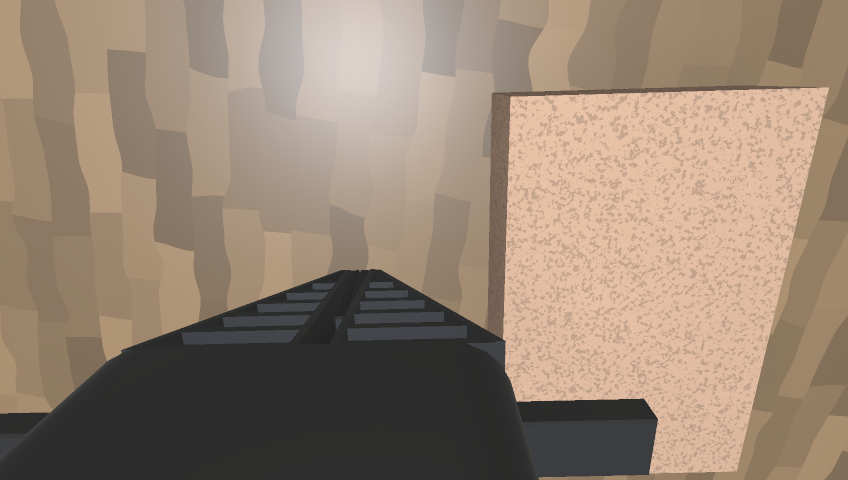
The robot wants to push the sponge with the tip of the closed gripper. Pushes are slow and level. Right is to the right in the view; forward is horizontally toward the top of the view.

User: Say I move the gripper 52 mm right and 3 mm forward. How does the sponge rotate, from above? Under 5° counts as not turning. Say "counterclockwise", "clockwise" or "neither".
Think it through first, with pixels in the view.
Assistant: The push goes from (362, 293) to (546, 283).
In the view, it goes mostly right.
The center of mass is at (616, 286). Projected to the push's height, it's at (613, 282).
The push's line passes through the center of mass.
Pushing right, through the center of mass, slides it with almost no turn.
Answer: neither

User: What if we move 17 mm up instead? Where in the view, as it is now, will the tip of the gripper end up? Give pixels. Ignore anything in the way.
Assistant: (353, 323)

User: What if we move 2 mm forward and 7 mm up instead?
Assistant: (358, 297)
